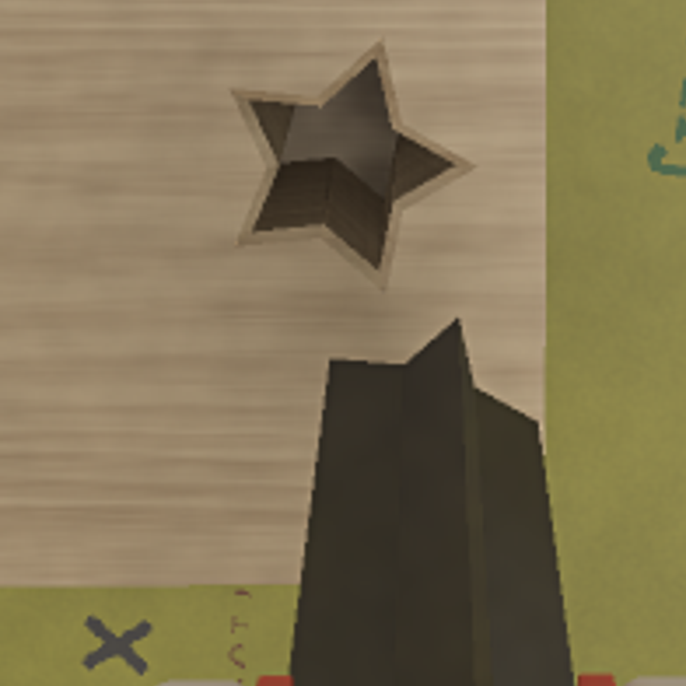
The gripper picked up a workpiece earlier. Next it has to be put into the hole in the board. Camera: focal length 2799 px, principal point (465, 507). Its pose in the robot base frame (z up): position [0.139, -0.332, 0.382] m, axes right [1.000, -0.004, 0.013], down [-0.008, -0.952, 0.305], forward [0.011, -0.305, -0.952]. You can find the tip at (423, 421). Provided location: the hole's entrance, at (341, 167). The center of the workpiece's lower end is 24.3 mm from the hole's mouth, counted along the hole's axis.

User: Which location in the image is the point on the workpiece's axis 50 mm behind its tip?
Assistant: (422, 658)

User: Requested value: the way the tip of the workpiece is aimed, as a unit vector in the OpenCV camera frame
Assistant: [-0.01, -0.30, 0.95]

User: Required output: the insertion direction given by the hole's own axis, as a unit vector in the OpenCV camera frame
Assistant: [-0.01, -0.30, 0.95]

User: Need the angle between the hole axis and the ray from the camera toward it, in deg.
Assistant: 11.0°

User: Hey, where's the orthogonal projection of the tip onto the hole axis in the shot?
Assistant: (332, 230)

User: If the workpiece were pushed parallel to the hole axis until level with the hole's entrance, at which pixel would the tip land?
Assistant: (424, 340)

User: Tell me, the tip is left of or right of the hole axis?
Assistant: right

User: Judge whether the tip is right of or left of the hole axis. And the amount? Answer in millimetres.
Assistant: right, 6.7 mm

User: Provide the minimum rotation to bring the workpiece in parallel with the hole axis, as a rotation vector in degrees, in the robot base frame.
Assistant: [0, 0, 0]

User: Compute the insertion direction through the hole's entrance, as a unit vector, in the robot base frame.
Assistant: [0.00, 0.00, -1.00]

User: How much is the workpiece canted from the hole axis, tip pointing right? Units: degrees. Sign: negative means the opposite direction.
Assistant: 0.0

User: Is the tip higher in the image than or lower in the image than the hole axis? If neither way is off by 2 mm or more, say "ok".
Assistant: lower

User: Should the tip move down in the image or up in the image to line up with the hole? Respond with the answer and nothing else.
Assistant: up

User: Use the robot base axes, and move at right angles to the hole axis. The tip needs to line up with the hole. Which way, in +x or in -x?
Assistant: -x
